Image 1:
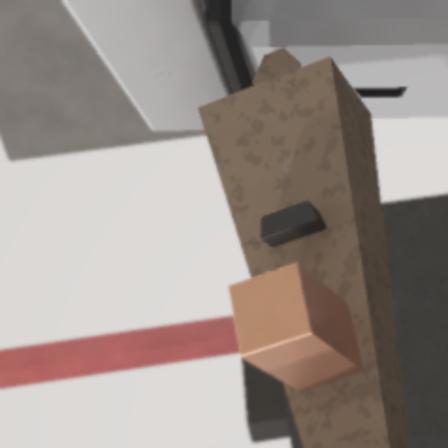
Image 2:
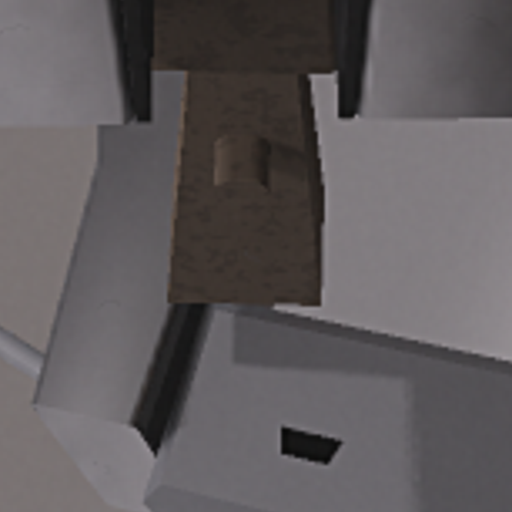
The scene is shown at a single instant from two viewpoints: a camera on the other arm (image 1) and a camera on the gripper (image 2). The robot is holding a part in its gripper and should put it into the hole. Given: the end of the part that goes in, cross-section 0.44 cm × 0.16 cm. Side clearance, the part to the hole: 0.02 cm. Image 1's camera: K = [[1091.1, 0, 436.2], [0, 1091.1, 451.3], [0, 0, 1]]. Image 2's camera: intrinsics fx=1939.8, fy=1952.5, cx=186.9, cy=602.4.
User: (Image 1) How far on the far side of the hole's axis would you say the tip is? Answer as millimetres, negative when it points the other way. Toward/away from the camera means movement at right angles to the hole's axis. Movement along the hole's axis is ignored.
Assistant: -11
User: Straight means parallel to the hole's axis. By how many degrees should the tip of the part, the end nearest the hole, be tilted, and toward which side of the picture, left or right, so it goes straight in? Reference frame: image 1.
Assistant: 11° to the right
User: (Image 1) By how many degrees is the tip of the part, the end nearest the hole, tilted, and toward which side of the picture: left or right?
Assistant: 11° to the left
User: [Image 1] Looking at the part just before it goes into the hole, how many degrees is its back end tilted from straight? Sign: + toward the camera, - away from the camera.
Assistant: +8°
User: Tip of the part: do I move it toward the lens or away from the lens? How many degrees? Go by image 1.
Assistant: Toward the lens, 8°
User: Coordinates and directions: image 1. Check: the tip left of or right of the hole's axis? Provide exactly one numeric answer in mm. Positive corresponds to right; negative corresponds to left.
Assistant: -9
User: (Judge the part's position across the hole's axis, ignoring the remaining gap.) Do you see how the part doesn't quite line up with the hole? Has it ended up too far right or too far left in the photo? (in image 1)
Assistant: It's ended up too far left.
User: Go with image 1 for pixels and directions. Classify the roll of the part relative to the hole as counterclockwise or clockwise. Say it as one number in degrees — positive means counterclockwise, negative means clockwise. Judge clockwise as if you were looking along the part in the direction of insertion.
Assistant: 16
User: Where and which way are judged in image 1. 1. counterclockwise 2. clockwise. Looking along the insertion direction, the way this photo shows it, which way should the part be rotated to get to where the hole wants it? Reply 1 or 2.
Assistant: 2
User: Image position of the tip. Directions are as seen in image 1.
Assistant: (275, 53)
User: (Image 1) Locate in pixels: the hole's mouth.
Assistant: (380, 92)
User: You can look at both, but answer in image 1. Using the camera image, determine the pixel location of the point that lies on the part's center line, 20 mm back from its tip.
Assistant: (321, 271)
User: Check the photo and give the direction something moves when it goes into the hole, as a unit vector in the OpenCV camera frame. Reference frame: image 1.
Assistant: [-0.02, -0.99, 0.13]
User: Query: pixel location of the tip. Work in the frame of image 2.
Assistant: (246, 278)
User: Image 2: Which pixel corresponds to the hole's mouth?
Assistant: (308, 446)
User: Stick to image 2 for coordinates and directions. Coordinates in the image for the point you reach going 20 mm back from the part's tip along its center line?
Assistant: (245, 150)
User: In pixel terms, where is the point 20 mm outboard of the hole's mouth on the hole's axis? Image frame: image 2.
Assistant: (248, 360)
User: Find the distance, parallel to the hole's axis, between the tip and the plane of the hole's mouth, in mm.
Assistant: 2 mm
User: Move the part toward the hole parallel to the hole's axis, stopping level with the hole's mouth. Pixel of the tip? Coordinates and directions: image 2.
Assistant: (252, 286)
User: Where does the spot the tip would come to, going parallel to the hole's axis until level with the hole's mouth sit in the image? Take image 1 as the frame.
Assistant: (275, 32)
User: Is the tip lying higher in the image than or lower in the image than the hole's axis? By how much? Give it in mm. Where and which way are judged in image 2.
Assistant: 13 mm higher
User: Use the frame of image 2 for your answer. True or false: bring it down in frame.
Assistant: True
